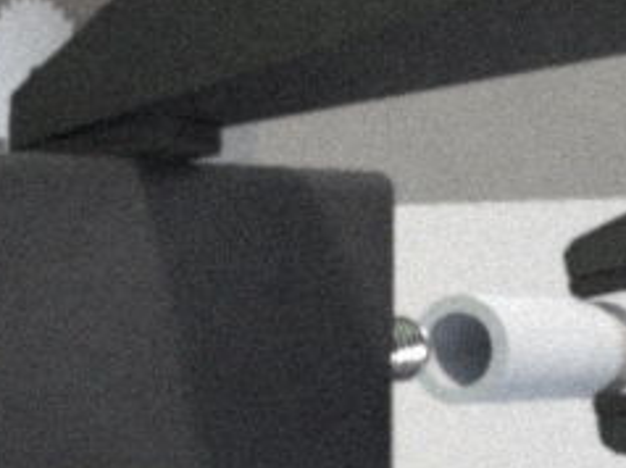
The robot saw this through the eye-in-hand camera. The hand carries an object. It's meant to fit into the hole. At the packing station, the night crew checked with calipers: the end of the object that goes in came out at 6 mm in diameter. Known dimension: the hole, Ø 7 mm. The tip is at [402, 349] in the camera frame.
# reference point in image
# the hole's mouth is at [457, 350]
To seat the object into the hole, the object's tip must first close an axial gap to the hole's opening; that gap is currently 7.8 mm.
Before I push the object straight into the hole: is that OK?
Yes. It's lined up and straight, so slide it straight in.
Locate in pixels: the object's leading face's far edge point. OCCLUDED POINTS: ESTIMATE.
[374, 349]
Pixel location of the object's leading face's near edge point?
[431, 349]
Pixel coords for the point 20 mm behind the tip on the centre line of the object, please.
[242, 349]
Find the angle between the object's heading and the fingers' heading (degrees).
90
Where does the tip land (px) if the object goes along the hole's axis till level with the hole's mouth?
[455, 349]
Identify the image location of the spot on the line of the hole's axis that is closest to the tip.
[404, 350]
